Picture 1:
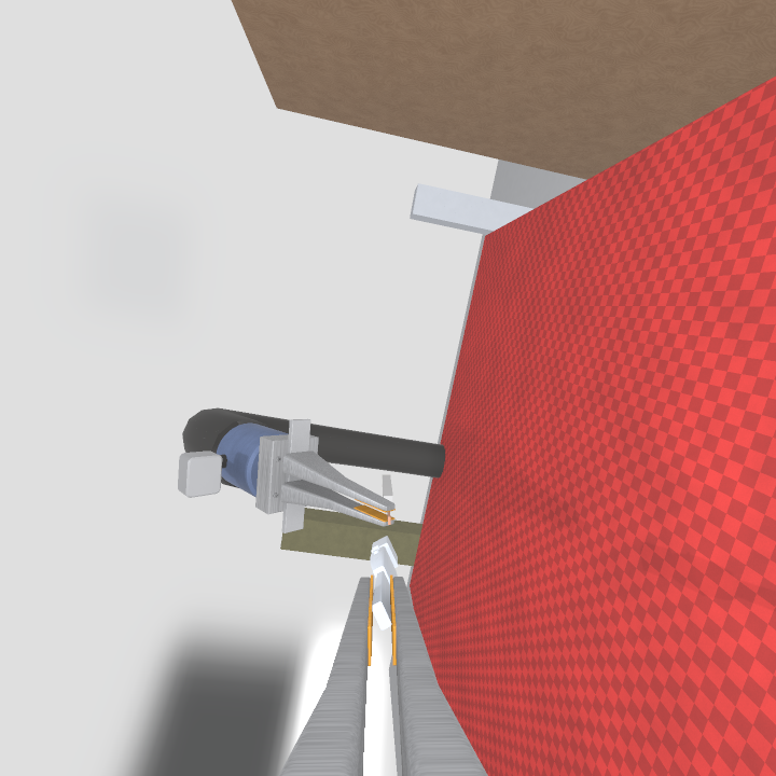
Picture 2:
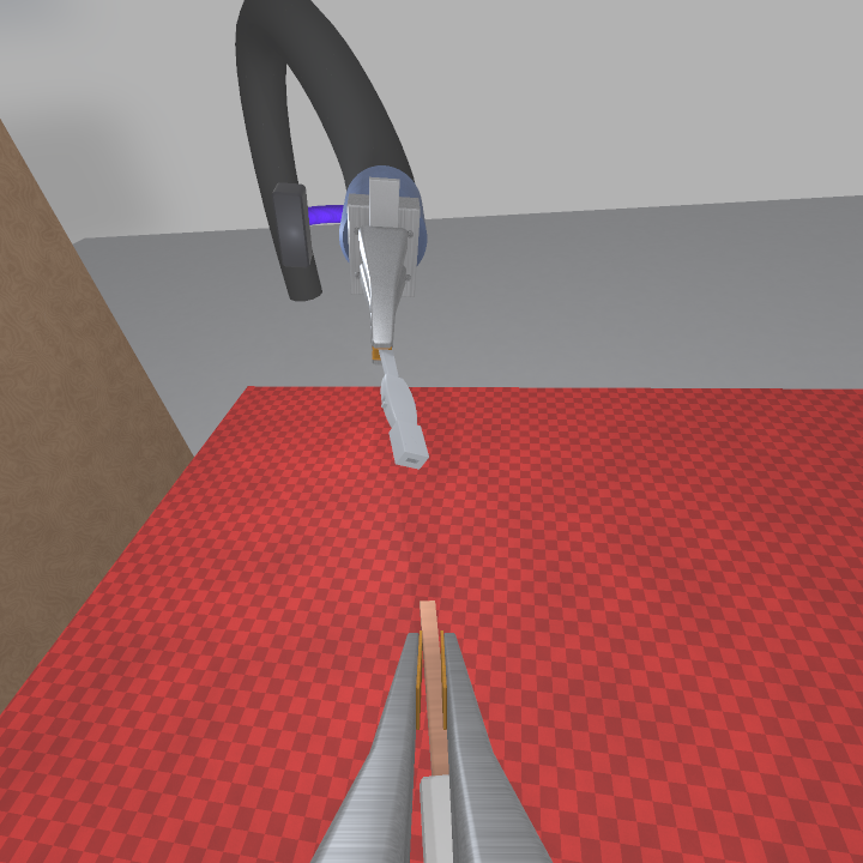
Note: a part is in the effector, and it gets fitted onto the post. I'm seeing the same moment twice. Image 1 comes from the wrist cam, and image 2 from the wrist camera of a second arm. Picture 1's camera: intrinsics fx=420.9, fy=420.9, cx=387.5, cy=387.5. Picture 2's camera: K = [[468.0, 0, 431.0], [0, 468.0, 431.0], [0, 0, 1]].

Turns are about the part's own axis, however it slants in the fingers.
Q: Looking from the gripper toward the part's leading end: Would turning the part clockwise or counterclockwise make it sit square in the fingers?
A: clockwise
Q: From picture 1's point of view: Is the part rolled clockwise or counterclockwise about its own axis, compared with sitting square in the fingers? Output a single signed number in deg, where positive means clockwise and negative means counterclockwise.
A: -26
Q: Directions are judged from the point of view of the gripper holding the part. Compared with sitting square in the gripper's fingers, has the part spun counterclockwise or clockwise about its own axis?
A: counterclockwise
